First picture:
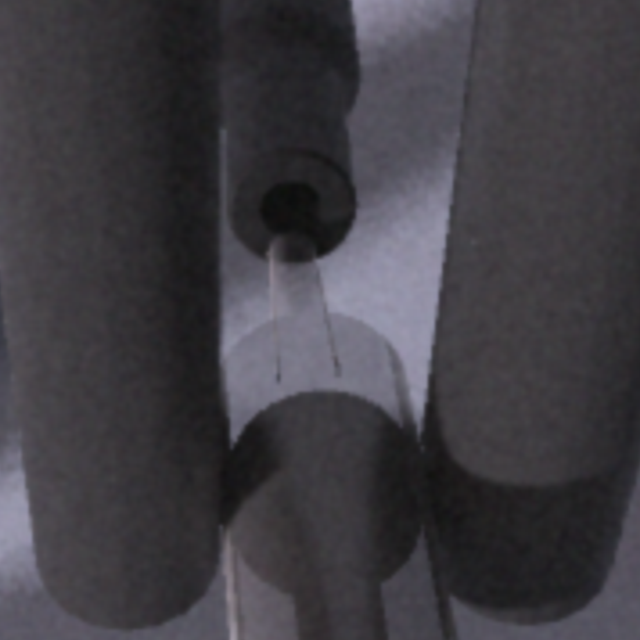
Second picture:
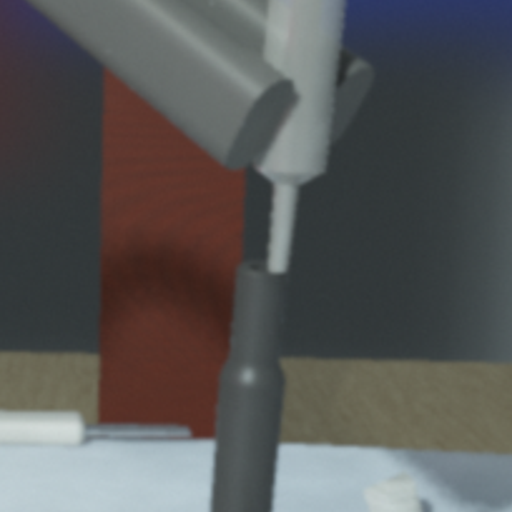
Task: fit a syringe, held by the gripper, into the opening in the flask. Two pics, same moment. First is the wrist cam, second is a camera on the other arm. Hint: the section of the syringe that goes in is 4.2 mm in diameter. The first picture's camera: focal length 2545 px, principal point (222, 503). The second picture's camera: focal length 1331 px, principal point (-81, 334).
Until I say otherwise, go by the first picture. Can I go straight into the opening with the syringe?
Not yet. Move the syringe 0.0033 m nearer to the camera. Then push it straight in.
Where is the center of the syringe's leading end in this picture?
(292, 253)
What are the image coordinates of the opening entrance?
(291, 209)
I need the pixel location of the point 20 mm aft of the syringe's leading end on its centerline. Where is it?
(311, 400)
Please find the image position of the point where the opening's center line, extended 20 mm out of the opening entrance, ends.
(303, 354)
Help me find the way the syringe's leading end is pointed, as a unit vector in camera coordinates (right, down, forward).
[-0.04, -0.55, 0.83]
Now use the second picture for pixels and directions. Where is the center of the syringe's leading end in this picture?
(277, 270)
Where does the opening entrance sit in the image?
(262, 267)
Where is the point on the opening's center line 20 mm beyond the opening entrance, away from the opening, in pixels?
(272, 162)
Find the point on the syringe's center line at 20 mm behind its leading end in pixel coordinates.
(289, 163)
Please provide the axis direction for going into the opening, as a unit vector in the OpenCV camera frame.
[0.00, 0.94, 0.33]
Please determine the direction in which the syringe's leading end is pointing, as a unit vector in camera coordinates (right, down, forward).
[-0.02, 0.95, 0.32]
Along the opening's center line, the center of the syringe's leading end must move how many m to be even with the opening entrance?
0.0002 m
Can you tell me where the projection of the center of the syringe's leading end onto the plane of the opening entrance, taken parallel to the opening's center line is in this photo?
(277, 271)
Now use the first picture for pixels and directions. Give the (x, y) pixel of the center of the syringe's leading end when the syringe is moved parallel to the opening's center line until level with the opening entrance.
(292, 251)
